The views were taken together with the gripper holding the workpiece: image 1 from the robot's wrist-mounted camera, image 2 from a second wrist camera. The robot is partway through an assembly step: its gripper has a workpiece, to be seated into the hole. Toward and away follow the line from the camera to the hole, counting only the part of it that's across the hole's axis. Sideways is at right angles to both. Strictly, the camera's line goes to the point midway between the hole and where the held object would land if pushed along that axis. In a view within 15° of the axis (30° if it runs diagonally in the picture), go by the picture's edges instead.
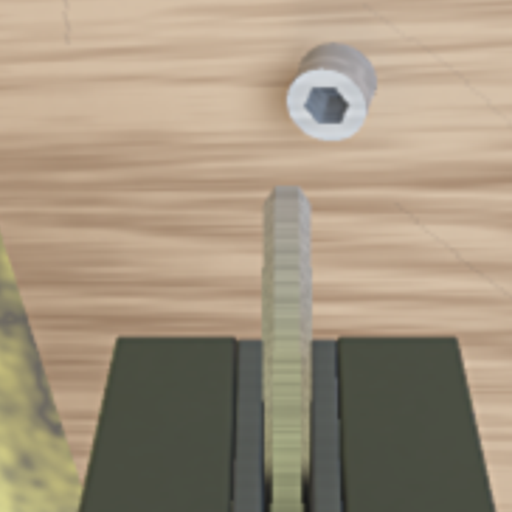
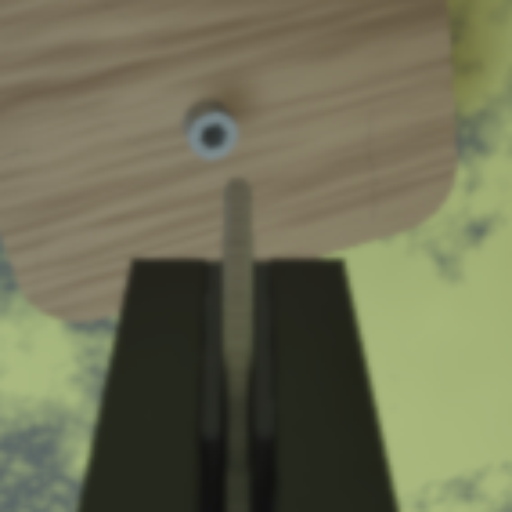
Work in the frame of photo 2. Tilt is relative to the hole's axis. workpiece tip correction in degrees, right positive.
-13.3
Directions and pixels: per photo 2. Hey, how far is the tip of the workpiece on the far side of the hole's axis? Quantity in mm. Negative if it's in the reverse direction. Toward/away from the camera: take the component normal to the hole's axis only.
0
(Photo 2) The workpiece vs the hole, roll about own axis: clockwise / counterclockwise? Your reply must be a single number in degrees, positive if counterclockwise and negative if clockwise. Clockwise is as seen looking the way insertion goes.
-9.8
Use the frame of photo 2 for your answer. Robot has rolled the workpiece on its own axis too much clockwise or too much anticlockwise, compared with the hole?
clockwise
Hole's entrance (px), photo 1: (326, 105)
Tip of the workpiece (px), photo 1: (286, 202)
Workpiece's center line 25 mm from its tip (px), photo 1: (286, 445)
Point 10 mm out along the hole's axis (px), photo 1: (293, 184)
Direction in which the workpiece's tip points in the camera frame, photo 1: [0.00, -0.64, 0.77]
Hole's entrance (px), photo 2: (213, 136)
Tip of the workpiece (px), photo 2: (237, 187)
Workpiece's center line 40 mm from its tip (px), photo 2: (237, 465)
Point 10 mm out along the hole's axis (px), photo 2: (233, 179)
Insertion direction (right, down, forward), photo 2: [-0.23, -0.59, 0.78]
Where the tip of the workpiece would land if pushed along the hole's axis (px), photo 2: (213, 136)
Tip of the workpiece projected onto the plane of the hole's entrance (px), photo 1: (326, 106)
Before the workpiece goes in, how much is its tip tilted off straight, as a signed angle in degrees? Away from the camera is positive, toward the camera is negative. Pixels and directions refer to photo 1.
+7.0°
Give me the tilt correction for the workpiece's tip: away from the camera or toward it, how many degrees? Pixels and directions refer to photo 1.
Toward the camera, 7.0°
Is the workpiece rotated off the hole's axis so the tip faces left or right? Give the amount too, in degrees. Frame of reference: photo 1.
Left, 11.5°
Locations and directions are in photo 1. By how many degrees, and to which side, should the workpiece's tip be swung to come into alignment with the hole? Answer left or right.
11.5 degrees, right
